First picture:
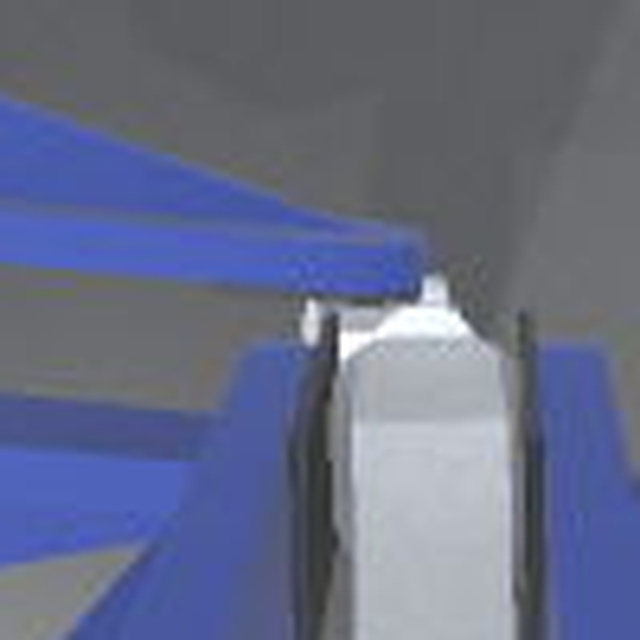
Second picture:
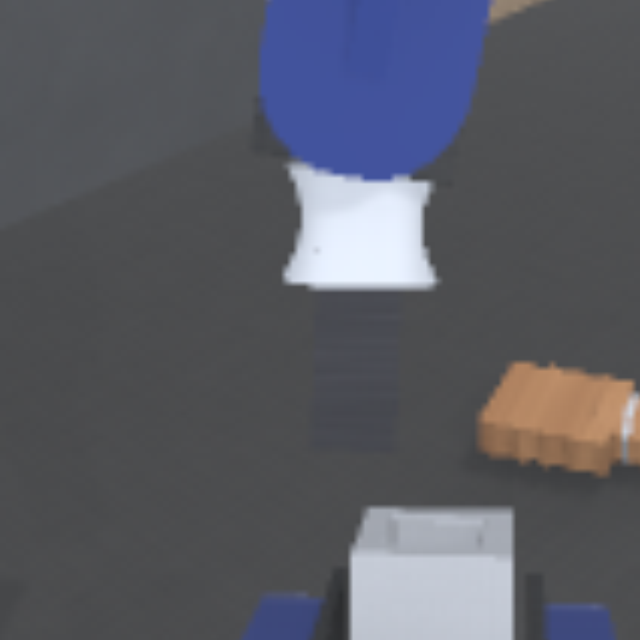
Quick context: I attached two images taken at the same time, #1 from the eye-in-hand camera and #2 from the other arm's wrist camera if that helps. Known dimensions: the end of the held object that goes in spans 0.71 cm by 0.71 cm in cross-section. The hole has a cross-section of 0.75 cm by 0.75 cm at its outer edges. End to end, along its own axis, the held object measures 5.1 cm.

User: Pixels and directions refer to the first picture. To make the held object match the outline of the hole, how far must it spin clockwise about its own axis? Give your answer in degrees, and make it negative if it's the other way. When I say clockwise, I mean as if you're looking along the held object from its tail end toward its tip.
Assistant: +5
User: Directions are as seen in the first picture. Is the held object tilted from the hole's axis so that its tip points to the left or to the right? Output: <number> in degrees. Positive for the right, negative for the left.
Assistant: +1
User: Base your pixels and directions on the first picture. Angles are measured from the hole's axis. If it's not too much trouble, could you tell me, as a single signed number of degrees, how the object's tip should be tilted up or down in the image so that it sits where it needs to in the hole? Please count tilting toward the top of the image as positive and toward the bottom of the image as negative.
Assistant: -2°
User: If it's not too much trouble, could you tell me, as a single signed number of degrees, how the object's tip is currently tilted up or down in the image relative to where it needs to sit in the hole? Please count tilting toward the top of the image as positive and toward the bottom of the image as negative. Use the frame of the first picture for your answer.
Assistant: +2°
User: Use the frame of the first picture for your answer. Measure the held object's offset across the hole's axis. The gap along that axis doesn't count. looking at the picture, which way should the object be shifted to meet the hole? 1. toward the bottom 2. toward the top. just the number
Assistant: 1
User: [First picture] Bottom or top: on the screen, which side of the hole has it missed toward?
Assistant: top
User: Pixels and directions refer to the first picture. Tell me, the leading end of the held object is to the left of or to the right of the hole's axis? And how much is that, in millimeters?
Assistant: 4.8 mm right
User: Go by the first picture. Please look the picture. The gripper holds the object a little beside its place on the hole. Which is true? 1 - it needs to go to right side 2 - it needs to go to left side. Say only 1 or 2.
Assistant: 2
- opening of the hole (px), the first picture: (372, 400)
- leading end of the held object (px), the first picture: (422, 341)
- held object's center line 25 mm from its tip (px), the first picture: (426, 427)
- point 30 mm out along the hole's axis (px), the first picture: (374, 506)
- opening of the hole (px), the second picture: (436, 531)
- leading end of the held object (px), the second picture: (354, 440)
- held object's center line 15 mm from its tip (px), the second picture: (360, 266)
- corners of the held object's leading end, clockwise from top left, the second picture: (314, 429), (395, 431), (395, 453), (310, 450)
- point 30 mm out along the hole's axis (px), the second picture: (438, 166)
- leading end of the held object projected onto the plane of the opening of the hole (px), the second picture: (353, 514)
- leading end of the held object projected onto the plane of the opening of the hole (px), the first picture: (420, 326)
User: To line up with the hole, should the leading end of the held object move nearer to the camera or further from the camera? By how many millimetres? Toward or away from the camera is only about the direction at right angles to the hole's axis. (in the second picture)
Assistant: 4.8 mm nearer
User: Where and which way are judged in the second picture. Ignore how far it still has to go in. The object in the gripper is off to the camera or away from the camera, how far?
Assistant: Away from the camera, 4.8 mm.
